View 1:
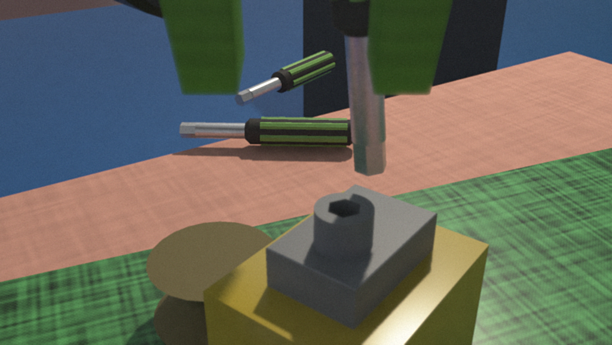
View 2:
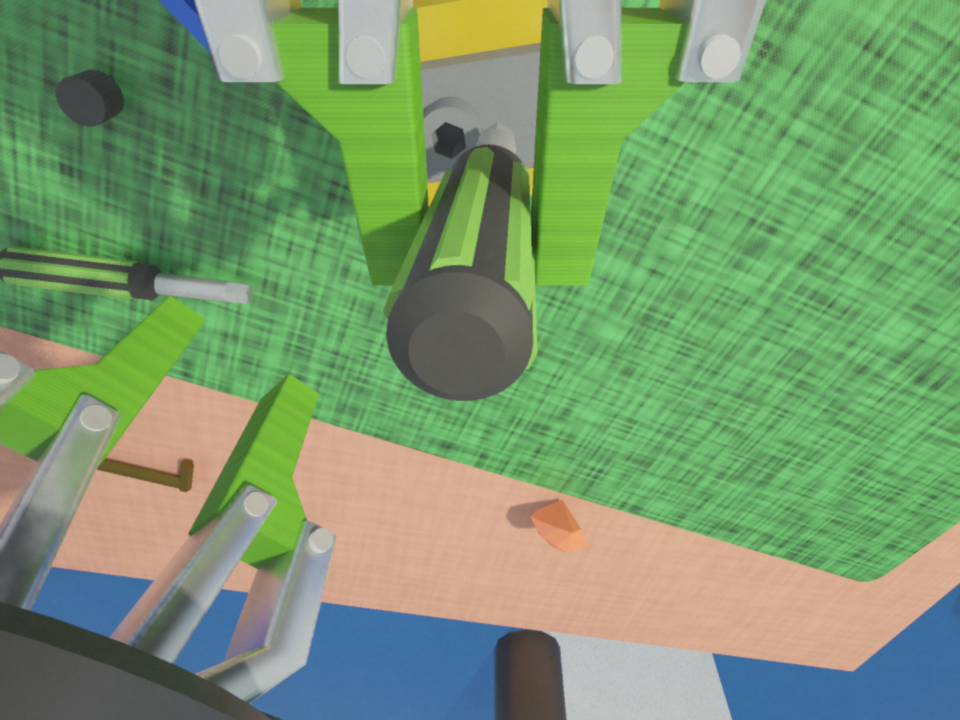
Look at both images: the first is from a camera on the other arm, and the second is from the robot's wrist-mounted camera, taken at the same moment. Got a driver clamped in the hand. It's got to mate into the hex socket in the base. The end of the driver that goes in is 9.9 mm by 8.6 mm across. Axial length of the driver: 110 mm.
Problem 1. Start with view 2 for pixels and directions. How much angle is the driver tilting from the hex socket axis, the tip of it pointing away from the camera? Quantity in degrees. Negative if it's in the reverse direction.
5
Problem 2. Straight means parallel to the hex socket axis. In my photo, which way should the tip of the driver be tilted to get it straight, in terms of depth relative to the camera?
Toward the camera
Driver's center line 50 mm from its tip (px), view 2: (487, 195)
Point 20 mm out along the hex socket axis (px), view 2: (444, 164)
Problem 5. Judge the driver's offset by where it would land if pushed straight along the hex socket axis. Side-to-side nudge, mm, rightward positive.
-13.1 mm
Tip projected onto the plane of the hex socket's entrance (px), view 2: (497, 134)
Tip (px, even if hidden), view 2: (497, 141)
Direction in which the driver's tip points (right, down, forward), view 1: [0.10, 0.88, 0.46]
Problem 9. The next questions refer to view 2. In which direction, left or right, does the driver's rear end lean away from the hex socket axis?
Left
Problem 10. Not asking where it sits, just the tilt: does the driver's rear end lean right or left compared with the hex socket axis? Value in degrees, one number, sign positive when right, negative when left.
-3
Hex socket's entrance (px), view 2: (448, 140)
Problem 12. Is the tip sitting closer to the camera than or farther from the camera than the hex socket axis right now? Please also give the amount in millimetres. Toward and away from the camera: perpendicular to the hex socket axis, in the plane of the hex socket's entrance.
Closer, 3.1 mm
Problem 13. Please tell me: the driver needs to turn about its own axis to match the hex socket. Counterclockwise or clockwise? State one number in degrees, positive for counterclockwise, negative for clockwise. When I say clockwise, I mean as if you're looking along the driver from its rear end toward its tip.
8
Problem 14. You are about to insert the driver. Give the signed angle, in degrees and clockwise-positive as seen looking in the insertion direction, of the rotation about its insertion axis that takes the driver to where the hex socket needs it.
-8°
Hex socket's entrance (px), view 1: (344, 208)
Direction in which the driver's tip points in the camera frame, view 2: [0.06, -0.52, 0.85]
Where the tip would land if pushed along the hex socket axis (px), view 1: (369, 189)
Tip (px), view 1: (370, 169)
